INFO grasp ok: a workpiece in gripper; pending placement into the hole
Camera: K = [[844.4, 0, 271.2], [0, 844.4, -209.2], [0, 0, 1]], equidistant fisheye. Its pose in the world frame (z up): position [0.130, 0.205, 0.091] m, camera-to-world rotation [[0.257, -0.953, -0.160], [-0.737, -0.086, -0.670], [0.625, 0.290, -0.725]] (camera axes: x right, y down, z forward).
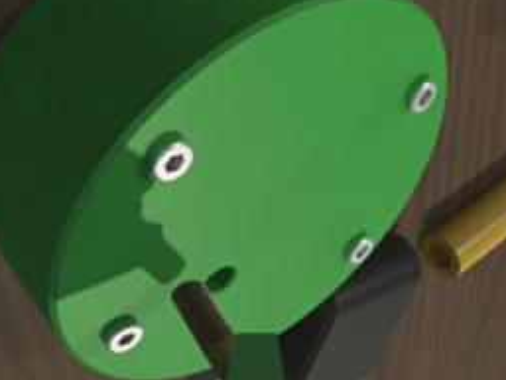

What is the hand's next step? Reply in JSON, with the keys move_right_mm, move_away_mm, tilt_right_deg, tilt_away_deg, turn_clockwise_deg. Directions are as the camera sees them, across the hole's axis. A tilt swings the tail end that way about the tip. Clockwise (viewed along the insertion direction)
{"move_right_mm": 4.4, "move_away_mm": 8.8, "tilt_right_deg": 9, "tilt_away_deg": 7, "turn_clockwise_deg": 0}

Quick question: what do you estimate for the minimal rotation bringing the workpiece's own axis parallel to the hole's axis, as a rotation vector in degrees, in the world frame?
[12, 0, 0]

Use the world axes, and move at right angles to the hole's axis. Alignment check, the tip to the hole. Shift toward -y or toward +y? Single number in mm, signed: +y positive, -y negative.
-9

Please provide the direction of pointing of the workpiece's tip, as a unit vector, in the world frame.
[0.00, -0.20, -0.98]
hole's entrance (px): x=219, y=281
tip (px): x=186, y=290
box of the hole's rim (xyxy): [204, 267, 234, 295]
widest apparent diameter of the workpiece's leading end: 35 px
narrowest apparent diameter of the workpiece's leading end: 20 px
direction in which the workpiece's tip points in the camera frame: [-0.46, -0.27, 0.84]
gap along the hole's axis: 3 mm
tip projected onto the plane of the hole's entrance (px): x=175, y=278
